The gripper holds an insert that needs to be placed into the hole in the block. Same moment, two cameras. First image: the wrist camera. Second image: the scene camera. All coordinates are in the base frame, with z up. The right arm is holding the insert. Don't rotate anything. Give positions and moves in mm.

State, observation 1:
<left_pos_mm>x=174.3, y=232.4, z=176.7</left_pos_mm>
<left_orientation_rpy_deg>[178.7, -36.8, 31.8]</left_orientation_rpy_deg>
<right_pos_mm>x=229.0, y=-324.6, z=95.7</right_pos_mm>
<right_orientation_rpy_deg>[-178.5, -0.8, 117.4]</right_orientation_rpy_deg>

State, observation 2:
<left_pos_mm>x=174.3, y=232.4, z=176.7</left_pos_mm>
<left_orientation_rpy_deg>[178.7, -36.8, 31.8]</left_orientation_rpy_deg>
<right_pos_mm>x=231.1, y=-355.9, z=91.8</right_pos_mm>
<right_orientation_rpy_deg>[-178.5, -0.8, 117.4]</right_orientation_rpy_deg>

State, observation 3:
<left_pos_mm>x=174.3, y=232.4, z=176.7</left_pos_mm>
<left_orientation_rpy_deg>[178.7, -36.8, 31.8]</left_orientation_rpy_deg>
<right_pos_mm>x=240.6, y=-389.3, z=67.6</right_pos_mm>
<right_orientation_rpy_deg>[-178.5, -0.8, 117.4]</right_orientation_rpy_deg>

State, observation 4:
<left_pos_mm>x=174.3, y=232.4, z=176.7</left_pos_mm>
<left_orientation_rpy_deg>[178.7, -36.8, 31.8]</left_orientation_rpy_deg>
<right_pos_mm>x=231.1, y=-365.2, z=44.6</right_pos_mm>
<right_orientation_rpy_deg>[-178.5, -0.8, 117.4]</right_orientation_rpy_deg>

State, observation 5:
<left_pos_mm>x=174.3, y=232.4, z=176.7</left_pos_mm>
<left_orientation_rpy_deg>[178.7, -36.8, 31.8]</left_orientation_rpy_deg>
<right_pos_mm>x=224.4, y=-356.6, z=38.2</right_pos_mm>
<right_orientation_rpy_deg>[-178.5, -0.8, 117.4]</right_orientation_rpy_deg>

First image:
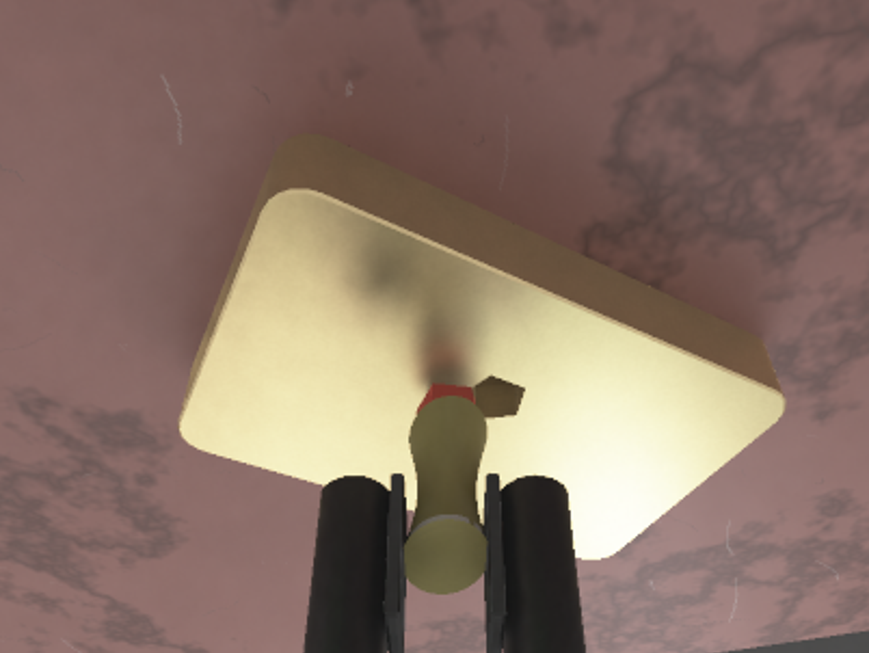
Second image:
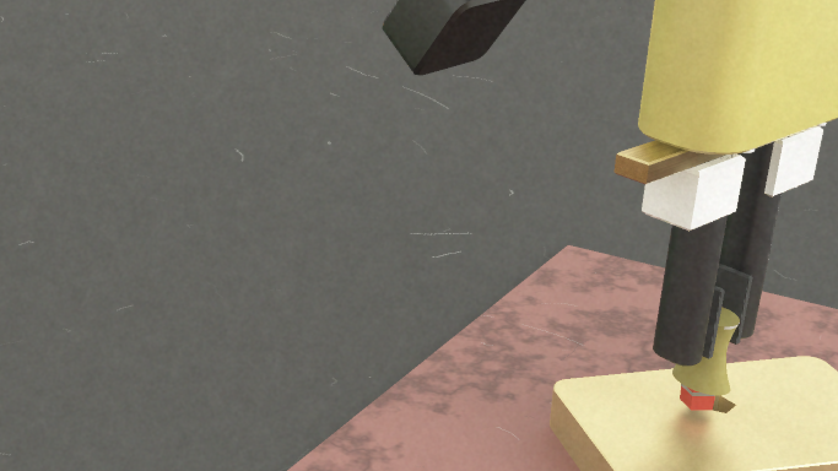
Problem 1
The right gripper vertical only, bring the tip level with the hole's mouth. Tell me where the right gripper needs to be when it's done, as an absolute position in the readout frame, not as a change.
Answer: x=224.4, y=-356.6, z=35.8

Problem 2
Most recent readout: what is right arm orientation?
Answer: [-178.5, -0.8, 117.4]

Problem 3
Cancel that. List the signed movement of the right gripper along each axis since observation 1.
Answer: x=-4.6, y=-32.0, z=-57.5
